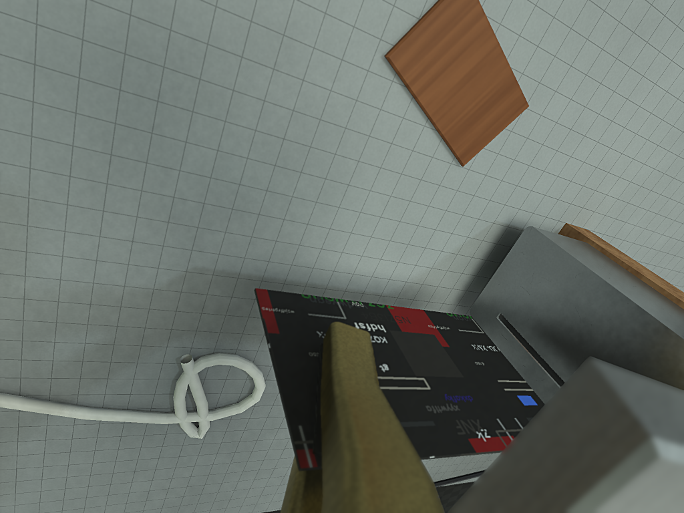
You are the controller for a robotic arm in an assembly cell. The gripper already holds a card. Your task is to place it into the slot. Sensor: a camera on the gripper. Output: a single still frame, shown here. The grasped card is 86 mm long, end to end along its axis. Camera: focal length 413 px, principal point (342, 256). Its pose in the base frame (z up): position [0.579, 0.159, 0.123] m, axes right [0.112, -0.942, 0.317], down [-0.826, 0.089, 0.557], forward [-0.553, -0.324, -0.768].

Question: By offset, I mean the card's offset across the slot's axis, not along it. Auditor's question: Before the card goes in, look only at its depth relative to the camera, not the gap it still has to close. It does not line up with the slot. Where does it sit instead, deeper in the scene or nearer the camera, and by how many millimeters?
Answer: Nearer the camera, 1 mm
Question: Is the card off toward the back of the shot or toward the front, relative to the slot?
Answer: Toward the front
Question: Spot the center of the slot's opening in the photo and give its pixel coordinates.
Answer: (546, 367)
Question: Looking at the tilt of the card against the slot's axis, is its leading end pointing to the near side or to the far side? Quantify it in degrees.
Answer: 0 degrees
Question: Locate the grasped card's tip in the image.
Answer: (516, 371)
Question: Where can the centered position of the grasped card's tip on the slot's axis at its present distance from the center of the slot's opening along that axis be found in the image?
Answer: (513, 365)
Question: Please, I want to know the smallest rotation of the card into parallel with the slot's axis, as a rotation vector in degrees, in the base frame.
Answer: [0, 0, 0]
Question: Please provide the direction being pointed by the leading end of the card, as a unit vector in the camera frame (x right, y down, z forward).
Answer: [0.87, 0.16, 0.47]
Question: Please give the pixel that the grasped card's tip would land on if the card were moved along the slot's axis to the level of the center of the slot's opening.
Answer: (548, 372)
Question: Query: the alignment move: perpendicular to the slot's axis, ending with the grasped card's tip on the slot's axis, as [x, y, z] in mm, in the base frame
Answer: [0.6, -0.2, -1.8]
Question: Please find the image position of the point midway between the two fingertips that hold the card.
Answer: (338, 353)
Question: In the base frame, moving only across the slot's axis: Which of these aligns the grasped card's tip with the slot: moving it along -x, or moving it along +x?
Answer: +x
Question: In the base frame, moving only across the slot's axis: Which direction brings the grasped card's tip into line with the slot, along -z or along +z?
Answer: -z
